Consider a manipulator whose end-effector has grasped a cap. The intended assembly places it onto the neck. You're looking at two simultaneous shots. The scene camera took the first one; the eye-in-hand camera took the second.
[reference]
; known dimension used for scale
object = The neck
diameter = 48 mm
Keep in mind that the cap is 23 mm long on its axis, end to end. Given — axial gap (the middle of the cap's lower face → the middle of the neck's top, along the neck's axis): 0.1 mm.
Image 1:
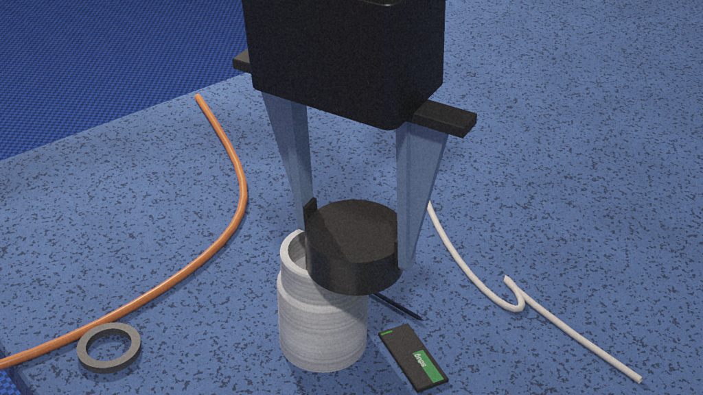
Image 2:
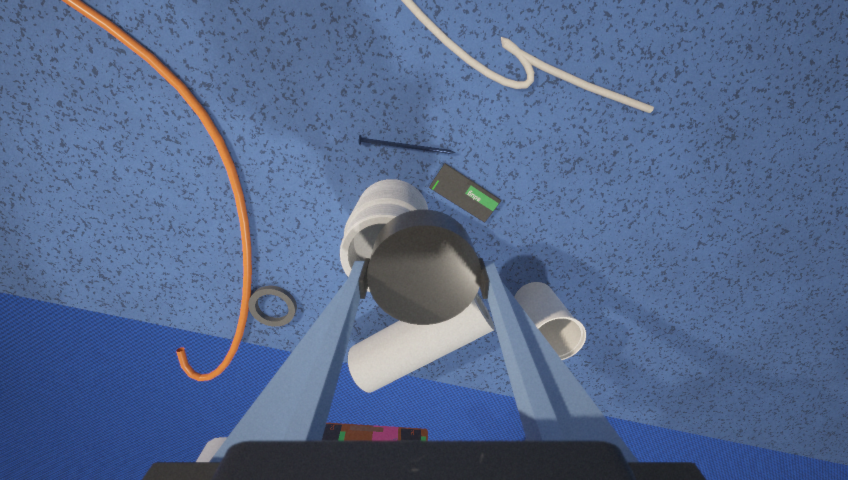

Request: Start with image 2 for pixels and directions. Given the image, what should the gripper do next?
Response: Move the cap 20 mm left and 2 mm to the far side. Then push it straight on.
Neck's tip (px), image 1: (323, 249)
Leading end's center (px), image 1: (354, 262)
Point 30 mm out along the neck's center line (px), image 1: (323, 206)
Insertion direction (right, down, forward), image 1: [-0.02, 0.81, 0.59]
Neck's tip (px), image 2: (384, 257)
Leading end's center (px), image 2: (423, 257)
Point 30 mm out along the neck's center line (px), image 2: (379, 287)
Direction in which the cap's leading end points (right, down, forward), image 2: [-0.03, -0.40, 0.92]
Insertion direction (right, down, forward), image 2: [-0.03, -0.40, 0.92]
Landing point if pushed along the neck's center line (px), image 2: (423, 256)
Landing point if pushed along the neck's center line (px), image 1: (354, 262)
